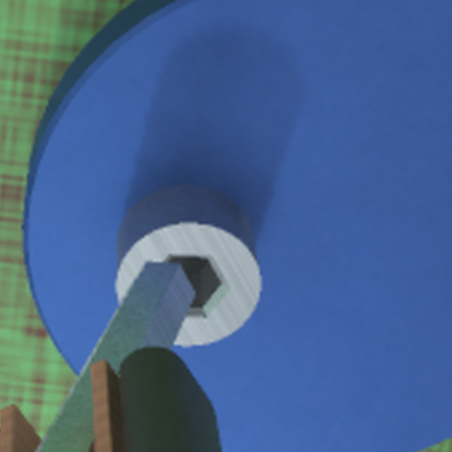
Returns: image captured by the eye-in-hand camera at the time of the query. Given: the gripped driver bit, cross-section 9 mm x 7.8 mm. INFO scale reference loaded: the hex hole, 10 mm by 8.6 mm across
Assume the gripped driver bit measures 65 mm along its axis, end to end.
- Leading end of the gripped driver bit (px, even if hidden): (162, 288)
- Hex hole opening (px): (188, 285)
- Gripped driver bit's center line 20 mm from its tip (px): (135, 343)
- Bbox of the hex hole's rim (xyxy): [156, 260, 220, 311]
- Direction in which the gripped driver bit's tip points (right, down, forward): [0.25, -0.23, 0.94]
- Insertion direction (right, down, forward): [0.05, -0.44, 0.90]
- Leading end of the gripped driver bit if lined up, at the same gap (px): (193, 345)
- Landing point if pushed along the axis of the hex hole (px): (159, 231)
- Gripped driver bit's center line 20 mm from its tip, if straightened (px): (167, 376)

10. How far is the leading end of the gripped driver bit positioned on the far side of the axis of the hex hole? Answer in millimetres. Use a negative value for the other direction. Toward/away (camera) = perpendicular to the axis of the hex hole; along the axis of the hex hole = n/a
-9.5

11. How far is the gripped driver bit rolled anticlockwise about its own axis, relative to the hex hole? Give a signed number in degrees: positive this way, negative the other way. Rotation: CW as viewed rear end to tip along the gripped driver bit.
2

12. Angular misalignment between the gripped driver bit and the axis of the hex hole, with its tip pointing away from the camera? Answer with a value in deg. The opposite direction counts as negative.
13

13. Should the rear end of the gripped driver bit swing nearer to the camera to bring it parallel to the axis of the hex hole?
No

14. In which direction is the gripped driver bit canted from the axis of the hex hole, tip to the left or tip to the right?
Right

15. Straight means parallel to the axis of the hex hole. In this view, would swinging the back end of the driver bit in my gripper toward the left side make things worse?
Yes
